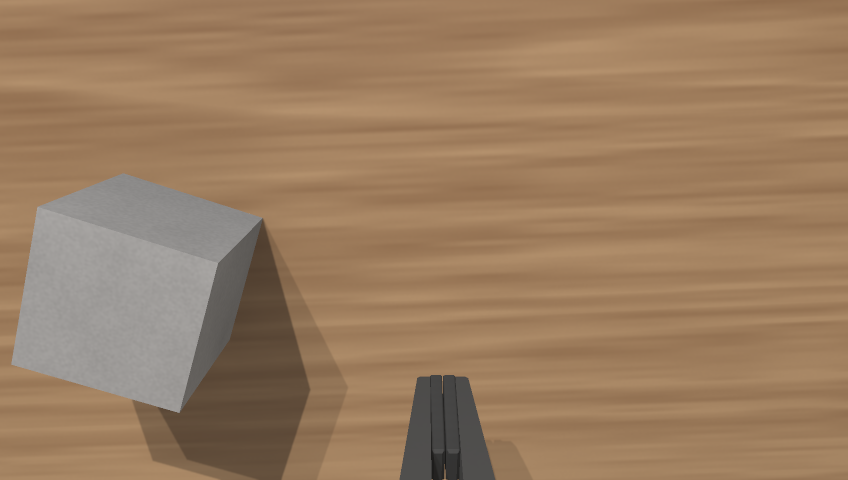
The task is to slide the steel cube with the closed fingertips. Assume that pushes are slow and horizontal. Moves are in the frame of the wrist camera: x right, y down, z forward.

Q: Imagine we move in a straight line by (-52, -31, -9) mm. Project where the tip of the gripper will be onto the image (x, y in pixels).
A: (159, 230)

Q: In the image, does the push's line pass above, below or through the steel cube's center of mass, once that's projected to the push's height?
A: Above it

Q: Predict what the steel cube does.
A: It slides, and turns counterclockwise by about 40° (seen from above).
